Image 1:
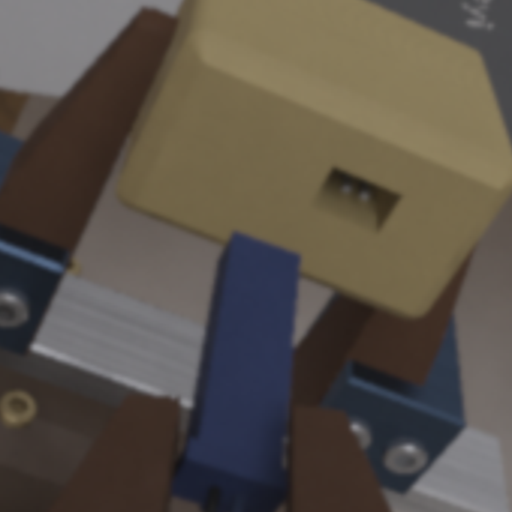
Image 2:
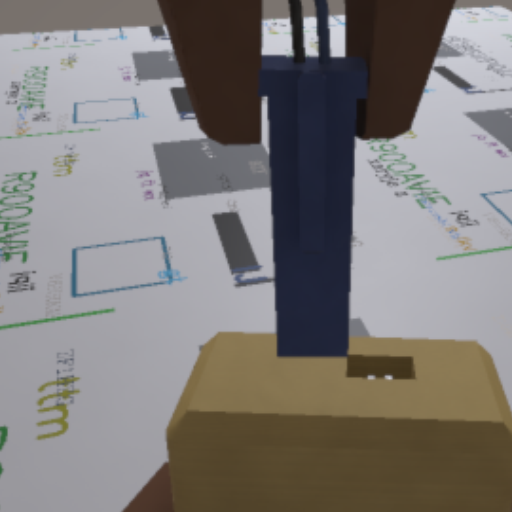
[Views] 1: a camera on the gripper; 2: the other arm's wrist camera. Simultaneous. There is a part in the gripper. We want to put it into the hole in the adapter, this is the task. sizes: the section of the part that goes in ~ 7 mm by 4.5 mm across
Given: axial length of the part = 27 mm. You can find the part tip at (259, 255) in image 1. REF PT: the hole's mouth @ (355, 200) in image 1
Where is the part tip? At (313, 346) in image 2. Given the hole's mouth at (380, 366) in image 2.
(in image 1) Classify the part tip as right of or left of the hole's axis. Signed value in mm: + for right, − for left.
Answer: -9.5
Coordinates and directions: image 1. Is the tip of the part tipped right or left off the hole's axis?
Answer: right
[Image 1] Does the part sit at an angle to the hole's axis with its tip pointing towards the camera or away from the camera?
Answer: towards
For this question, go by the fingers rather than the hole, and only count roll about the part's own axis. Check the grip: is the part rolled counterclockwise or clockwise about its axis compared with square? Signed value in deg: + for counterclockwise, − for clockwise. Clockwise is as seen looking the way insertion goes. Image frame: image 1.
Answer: -18
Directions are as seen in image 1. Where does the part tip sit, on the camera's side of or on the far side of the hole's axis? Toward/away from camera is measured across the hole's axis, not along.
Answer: far side
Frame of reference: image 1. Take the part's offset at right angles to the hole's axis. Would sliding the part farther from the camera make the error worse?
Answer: Yes
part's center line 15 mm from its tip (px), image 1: (243, 372)
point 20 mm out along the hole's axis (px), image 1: (365, 329)
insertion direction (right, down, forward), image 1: [0.05, -0.51, 0.86]
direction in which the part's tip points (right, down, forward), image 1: [0.10, -0.60, 0.79]
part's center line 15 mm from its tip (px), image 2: (312, 209)
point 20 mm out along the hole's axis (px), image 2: (391, 194)
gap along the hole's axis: 5.9 mm
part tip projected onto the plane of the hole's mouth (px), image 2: (312, 395)
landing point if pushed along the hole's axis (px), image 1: (261, 222)
